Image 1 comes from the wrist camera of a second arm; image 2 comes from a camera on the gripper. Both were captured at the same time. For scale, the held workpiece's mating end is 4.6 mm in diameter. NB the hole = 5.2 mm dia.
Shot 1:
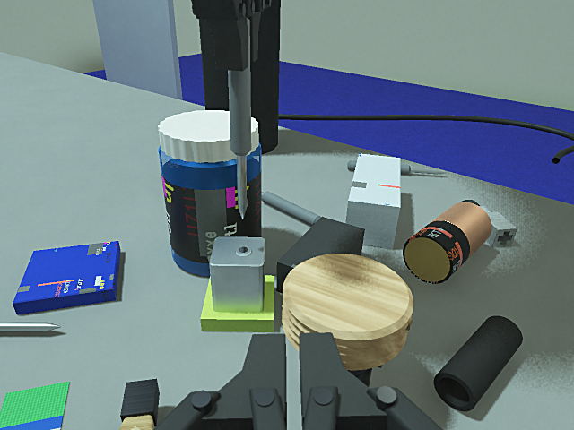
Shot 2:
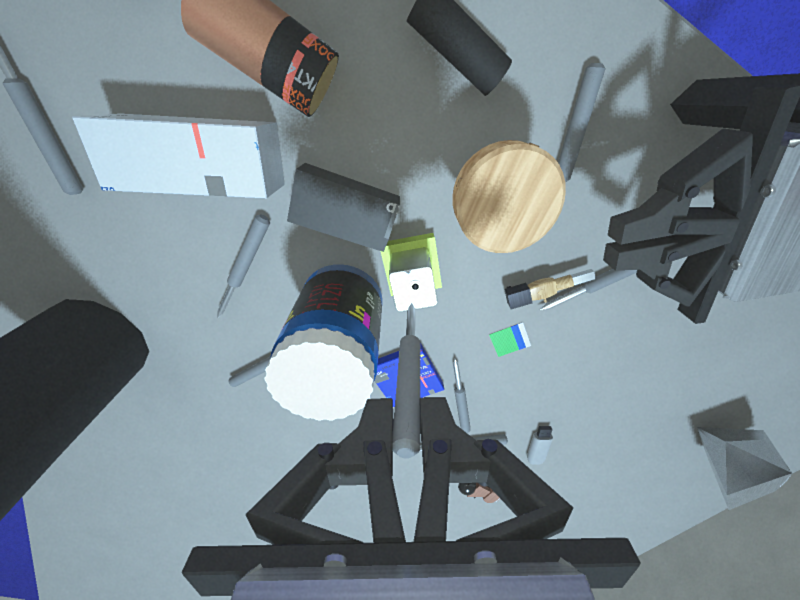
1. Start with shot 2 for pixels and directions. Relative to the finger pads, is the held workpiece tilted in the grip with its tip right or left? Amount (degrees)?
right, 3.1°
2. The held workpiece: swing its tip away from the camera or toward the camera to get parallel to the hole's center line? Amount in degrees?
away, 0.3°
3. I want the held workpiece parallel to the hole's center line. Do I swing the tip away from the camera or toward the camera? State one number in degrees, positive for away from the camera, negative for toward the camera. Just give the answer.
+0.3
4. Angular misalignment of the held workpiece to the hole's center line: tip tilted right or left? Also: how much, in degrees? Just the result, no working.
right, 3.1°
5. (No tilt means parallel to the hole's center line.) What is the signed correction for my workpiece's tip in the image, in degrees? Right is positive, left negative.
-3.1°
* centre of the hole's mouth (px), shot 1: (243, 249)
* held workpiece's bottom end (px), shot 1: (242, 218)
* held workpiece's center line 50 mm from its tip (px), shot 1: (240, 121)
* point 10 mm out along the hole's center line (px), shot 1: (242, 233)
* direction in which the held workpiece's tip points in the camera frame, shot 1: [-0.03, 0.89, 0.45]
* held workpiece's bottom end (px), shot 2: (411, 302)
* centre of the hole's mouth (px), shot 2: (415, 286)
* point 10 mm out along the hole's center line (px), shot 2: (416, 295)
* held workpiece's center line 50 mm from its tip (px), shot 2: (409, 362)
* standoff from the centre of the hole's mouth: 17.1 mm
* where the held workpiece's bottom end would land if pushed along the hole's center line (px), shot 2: (410, 287)
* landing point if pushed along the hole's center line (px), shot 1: (243, 246)
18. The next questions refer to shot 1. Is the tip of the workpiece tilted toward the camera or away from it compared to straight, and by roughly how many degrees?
Toward the camera, 3.1°
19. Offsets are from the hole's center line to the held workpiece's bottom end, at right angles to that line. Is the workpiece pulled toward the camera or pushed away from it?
pushed
